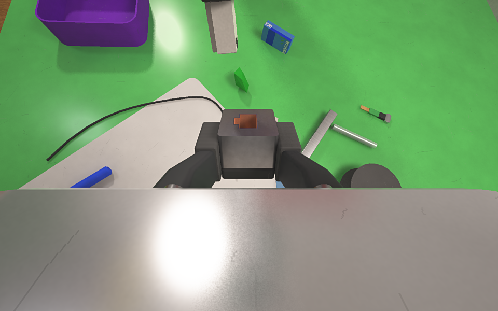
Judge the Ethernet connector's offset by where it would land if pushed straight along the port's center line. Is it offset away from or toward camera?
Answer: Away
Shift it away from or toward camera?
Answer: Toward
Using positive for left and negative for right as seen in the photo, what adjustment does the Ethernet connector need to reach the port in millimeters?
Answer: -6.9 mm
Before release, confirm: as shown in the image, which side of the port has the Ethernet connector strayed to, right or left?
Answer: Left
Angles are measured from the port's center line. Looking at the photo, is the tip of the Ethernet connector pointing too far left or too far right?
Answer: It's pointing too far right.
